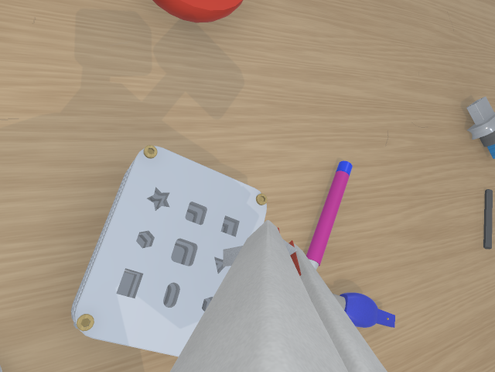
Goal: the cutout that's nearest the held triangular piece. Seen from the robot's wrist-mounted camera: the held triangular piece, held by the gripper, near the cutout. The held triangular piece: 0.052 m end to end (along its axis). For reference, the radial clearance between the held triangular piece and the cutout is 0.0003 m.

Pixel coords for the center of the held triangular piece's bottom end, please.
(227, 258)

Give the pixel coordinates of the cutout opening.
(220, 264)

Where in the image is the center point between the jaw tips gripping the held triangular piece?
(274, 244)

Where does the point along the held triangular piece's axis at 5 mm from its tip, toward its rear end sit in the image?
(231, 257)

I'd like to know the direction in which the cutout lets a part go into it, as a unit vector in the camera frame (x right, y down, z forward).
[-0.47, 0.24, 0.85]

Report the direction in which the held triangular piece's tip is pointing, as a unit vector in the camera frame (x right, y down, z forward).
[-0.47, 0.23, 0.85]

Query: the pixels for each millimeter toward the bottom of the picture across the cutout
1.9

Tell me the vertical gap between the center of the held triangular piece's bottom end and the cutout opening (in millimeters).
14.2

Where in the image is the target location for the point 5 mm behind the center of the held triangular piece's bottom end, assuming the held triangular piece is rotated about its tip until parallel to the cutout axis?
(231, 257)

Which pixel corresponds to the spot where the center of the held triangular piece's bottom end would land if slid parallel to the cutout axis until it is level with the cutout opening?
(215, 260)

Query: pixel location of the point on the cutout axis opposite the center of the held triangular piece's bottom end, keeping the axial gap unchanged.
(232, 262)

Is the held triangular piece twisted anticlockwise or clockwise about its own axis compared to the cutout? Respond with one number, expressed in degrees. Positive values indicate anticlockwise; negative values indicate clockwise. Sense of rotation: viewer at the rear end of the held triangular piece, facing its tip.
-14

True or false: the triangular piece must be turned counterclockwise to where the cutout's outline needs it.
True

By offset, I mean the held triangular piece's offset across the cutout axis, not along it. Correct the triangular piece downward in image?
Yes

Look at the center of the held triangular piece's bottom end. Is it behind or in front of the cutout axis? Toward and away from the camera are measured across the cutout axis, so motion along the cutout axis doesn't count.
In front

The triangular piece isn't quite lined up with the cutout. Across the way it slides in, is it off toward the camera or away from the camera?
toward

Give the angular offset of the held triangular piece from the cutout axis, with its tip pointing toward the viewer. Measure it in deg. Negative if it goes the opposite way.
0

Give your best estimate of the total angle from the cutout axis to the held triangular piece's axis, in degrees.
1
